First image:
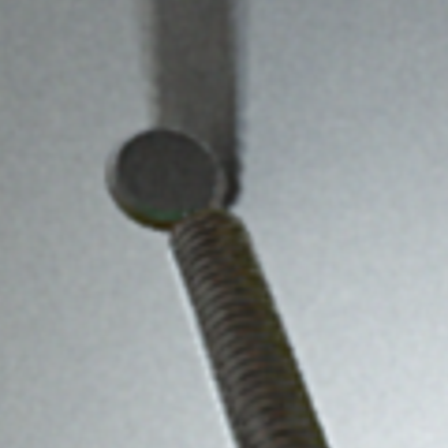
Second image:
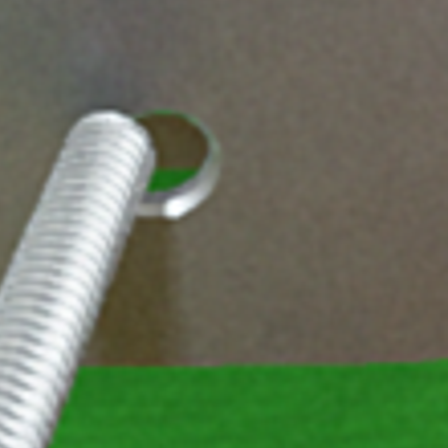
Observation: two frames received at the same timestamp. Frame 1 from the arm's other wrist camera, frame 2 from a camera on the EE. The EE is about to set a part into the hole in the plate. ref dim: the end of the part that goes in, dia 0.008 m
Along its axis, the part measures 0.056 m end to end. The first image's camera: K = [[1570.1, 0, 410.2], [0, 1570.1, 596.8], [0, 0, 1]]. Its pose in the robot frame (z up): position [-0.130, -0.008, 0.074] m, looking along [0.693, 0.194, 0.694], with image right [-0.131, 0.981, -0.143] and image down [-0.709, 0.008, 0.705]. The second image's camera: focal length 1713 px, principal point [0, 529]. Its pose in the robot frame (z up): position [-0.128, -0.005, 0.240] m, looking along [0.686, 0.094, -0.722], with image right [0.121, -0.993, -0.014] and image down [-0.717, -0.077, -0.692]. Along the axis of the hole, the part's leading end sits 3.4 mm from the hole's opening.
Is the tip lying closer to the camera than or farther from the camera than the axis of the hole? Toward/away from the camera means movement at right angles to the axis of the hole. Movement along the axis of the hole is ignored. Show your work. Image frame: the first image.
The first image: tip at [208, 241], hole at [165, 180]
The second image: tip at [111, 151], hole at [158, 164]
Let g be the gap along the axis, d the offset away from the first image's camera, and s the offset to the right in the first image
s ≈ 4.9 mm
In the first image it looks 4.4 mm out along the axis: 0.51 g + 0.86 d - 0.03 s = 4.4
In the second image it looks -1.7 mm out along the axis: 0.57 g - 0.8 d - 0.21 s = -1.7
Solving: g = 3.4 mm, d = 3.3 mm
Answer: Farther

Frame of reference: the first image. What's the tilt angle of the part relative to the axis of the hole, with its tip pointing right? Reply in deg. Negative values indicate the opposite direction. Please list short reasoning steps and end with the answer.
Tip at [208, 241]
20 mm back along its center line: [253, 371]
If it were straight, that would be at [188, 369]
The difference has a component of 65.0 px right
At about 11.89 px/mm, that's 65.0 / 11.89 = 5.5 mm
Its back end leans asin(5.5 / 20) = 16° that way, so its tip points left
Answer: -16

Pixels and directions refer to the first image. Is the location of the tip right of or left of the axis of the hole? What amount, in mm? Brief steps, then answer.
Tip at [208, 241], hole at [165, 180]
Gap along the axis ≈ 3.4 mm
Pushed straight in, it lands at [211, 221]
Its miss has a component of 52.8 px right
Scale that way ≈ 10.8 px/mm
Offset = 52.8 / 10.8 = 4.9 mm
Answer: 4.9 mm right
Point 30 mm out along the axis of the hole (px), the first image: [125, 374]
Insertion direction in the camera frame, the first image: [-0.01, -0.70, 0.71]
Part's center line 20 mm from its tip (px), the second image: [53, 290]
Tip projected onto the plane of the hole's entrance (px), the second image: [109, 129]
